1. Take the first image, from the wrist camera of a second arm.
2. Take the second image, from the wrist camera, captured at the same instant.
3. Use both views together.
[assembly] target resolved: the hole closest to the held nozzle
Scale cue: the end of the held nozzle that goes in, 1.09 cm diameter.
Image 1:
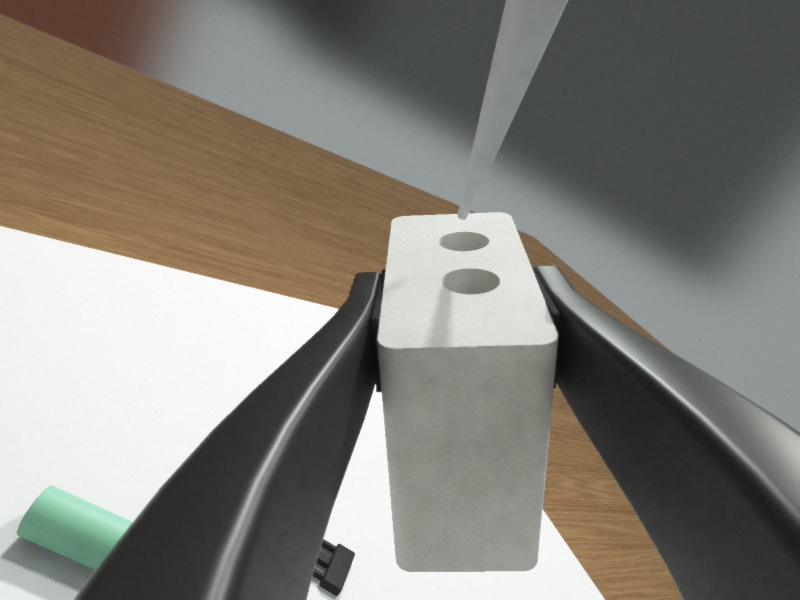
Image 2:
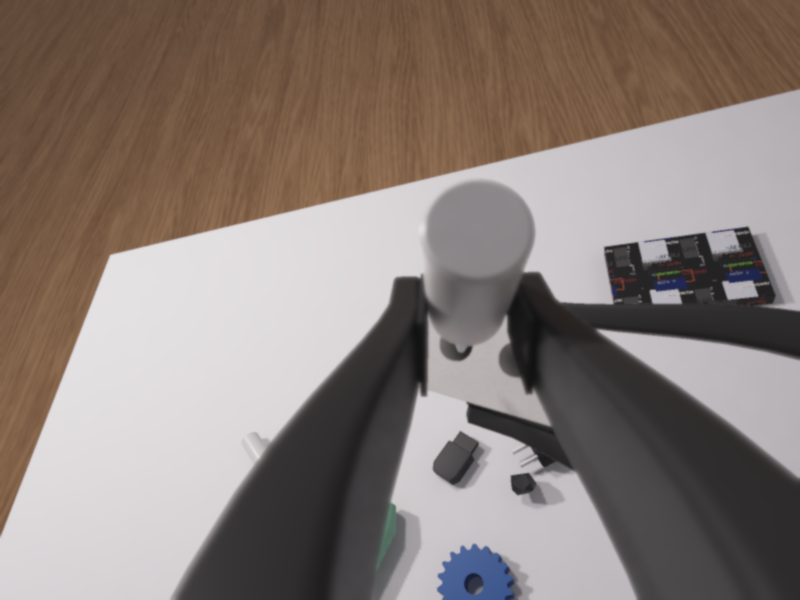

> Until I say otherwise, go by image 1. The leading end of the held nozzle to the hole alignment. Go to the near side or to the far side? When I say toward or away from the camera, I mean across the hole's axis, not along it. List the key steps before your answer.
Image 1: leading end at (461, 216), hole at (463, 241)
Image 2: leading end at (461, 349), hole at (455, 344)
Let g be the gap along the axis, d the offset away from image 1's camera, and s the offset to the right in image 1
s ≈ -0.4 mm
In image 1 it looks 5.4 mm out along the axis: 0.92 g + 0.38 d = 5.4
In image 2 it looks -1.6 mm out along the axis: 0.29 g + 0.91 d - 0.28 s = -1.6
Solving: g = 7.7 mm, d = -4.3 mm
Final answer: Far side

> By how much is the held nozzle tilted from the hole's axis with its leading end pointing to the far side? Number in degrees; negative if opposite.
14

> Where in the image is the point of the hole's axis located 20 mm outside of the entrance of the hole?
(463, 156)

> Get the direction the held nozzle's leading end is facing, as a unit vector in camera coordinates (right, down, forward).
[-0.21, 0.71, 0.67]

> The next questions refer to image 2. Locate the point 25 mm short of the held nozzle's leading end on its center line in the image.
(463, 332)

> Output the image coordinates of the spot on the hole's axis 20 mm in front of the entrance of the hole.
(437, 344)

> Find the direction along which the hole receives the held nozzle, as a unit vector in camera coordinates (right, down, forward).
[0.38, 0.07, 0.92]

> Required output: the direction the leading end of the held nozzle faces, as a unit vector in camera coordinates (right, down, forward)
[0.08, 0.27, 0.96]

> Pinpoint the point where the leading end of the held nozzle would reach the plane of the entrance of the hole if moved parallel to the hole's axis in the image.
(467, 349)

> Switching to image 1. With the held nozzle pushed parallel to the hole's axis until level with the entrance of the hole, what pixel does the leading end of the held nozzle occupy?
(462, 248)
